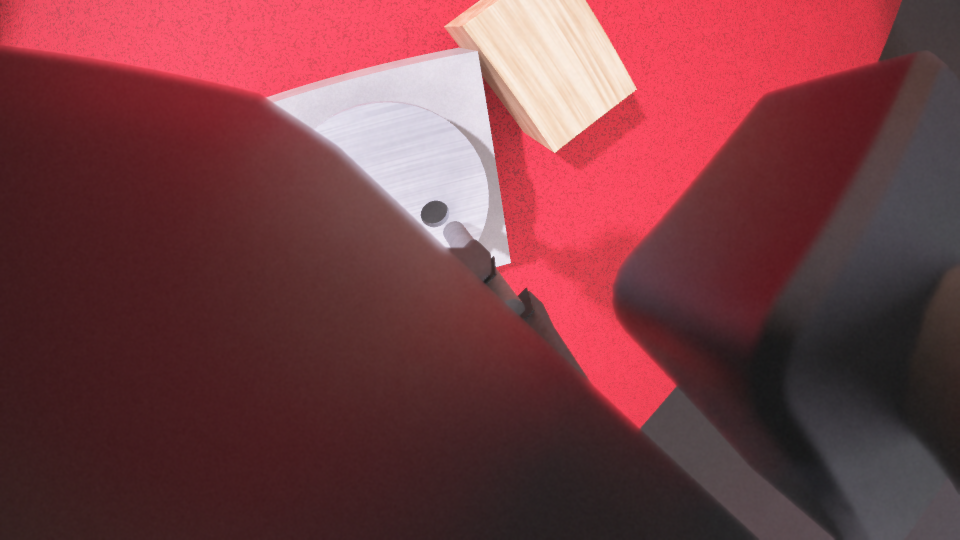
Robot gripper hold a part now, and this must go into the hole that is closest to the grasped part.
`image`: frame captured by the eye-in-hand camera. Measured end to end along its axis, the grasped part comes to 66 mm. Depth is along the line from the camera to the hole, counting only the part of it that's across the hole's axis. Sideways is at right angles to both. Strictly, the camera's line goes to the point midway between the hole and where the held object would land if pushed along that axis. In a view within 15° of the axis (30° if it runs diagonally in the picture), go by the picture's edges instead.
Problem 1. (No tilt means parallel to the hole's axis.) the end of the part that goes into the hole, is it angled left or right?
left
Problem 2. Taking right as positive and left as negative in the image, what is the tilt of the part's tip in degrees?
-4.0°
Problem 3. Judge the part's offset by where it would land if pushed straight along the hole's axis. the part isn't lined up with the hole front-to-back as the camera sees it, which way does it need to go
forward, toward the camera
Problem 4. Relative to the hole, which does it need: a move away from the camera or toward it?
toward
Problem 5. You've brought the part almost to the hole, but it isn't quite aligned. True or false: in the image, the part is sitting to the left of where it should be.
False
